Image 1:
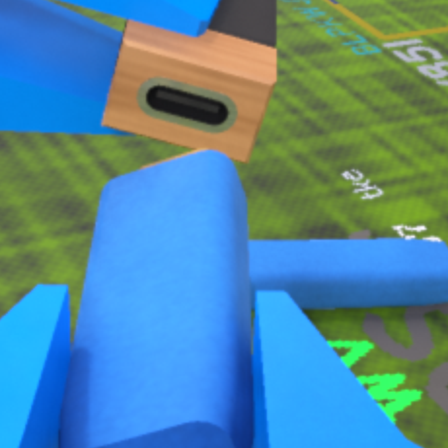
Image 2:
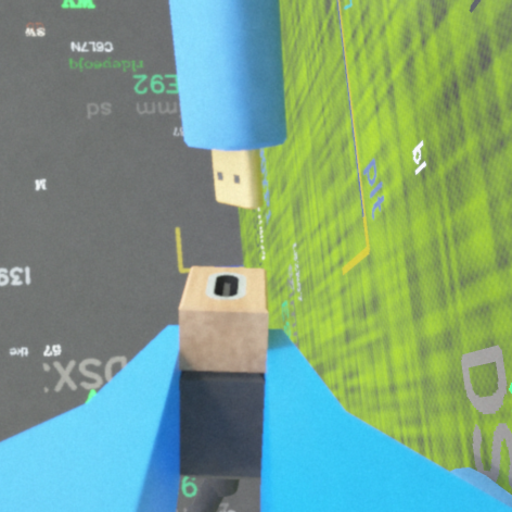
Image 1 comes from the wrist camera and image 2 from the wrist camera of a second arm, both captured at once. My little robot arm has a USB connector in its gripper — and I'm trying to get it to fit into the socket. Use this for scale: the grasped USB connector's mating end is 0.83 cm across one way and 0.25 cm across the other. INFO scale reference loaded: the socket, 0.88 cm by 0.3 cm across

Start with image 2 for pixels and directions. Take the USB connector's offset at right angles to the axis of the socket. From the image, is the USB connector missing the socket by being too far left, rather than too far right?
No

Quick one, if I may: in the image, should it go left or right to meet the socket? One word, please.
left

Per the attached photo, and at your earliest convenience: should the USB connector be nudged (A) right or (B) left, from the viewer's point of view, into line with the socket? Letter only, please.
B

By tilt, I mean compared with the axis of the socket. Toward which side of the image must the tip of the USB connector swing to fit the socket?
Left

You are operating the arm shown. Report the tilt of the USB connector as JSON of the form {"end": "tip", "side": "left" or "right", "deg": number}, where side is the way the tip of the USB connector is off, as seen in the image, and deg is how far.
{"end": "tip", "side": "right", "deg": 6}
